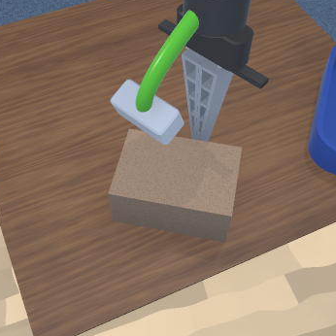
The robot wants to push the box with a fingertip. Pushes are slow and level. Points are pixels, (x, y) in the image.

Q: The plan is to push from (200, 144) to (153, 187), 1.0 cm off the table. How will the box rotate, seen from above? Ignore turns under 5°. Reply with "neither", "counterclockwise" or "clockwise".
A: counterclockwise
